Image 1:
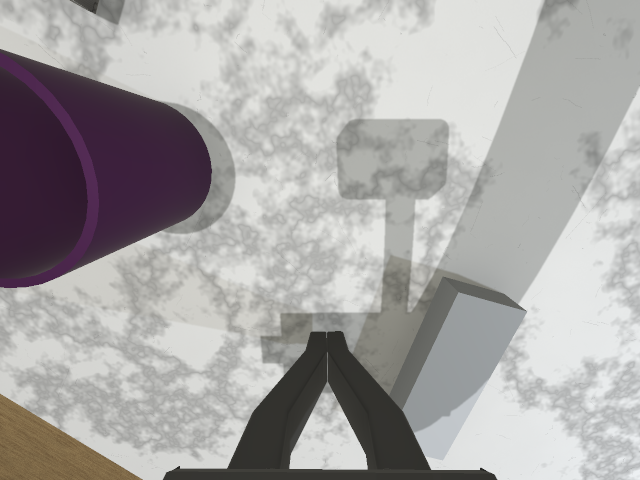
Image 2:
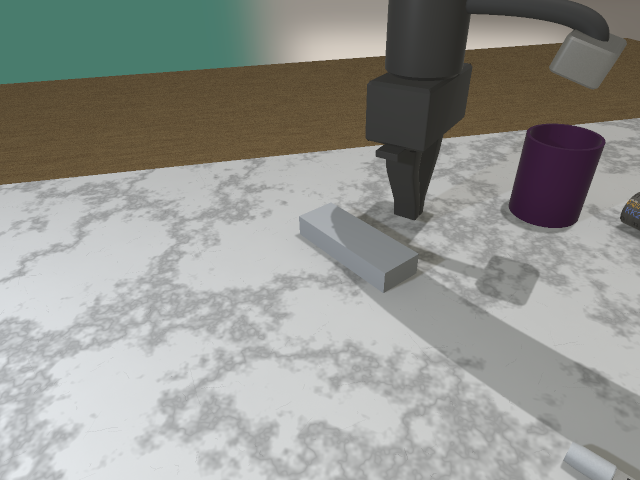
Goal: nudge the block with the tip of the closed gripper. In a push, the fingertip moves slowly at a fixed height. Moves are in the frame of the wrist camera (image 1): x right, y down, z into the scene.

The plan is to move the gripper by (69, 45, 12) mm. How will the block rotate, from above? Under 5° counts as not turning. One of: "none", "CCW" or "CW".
CCW

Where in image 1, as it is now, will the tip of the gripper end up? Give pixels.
(435, 410)

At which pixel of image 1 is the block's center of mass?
(442, 372)

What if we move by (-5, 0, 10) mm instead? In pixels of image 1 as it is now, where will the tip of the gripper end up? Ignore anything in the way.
(318, 341)

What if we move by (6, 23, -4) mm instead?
(338, 390)
